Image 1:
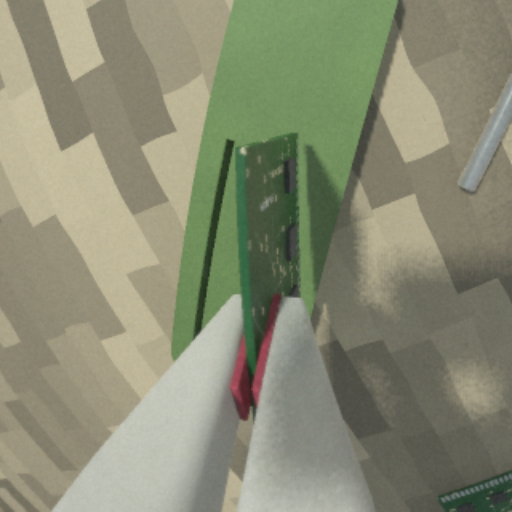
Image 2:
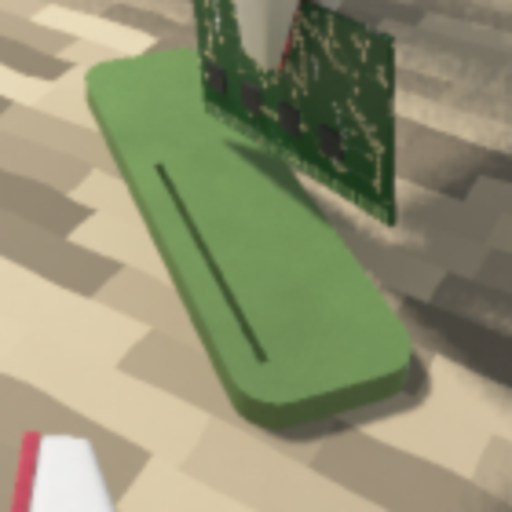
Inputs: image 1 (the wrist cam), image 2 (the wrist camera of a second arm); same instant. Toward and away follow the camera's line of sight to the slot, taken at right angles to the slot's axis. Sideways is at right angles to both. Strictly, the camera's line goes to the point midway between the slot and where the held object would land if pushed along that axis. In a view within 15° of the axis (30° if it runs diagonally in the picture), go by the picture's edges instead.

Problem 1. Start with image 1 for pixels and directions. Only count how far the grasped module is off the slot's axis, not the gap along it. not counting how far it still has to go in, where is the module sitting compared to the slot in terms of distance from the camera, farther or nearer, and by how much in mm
nearer, 14.4 mm

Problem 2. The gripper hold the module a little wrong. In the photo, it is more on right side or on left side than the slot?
Right side

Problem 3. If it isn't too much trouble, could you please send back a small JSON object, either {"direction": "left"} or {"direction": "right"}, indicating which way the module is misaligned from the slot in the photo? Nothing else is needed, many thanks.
{"direction": "right"}

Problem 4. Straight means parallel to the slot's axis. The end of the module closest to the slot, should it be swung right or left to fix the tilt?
It should be swung left.

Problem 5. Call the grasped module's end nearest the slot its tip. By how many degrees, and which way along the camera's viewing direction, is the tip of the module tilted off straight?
6° away from the camera

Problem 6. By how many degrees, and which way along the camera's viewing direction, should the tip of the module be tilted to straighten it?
6° toward the camera

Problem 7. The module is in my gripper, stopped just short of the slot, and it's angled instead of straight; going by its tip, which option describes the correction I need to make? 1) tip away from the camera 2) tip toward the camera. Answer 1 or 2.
2

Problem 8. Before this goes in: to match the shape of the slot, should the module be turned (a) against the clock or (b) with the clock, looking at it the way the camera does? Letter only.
b

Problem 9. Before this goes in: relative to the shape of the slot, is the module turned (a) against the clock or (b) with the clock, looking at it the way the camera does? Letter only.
a

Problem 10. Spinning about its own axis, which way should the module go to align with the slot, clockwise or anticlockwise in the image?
It should go clockwise.
